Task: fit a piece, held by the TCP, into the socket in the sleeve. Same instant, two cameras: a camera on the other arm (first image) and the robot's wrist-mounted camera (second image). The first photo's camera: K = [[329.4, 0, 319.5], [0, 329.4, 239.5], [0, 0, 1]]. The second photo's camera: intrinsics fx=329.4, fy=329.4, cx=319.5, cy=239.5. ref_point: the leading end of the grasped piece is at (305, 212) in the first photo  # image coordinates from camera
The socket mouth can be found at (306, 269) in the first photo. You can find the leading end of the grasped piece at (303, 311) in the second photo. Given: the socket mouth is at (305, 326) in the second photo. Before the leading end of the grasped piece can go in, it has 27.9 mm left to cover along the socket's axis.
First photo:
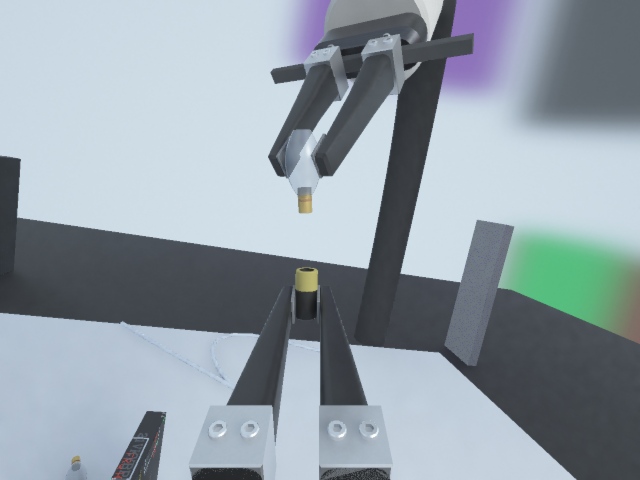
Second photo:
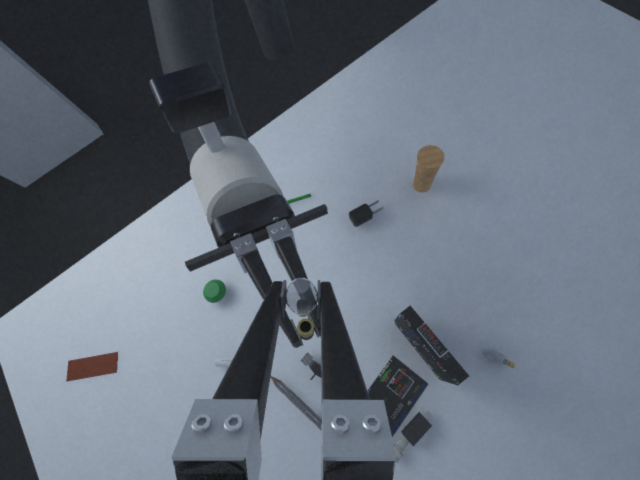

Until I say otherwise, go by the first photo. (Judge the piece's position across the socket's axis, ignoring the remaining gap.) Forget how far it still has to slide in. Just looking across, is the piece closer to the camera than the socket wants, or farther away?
closer

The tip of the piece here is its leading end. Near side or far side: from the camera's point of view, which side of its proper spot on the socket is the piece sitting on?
Near side

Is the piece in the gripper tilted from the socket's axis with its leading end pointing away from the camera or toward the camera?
away
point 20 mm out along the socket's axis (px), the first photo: (307, 228)
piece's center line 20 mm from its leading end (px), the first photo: (303, 168)
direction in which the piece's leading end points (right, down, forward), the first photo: [0.03, 0.97, 0.25]
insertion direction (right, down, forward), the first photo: [-0.02, 0.99, 0.14]
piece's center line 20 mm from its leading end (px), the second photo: (301, 298)
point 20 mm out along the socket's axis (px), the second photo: (304, 320)
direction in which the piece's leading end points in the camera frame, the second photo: [-0.01, 0.52, 0.86]
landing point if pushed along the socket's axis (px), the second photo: (304, 320)
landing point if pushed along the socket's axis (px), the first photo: (304, 271)

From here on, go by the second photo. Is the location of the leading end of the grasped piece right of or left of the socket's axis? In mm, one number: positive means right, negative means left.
-0.8
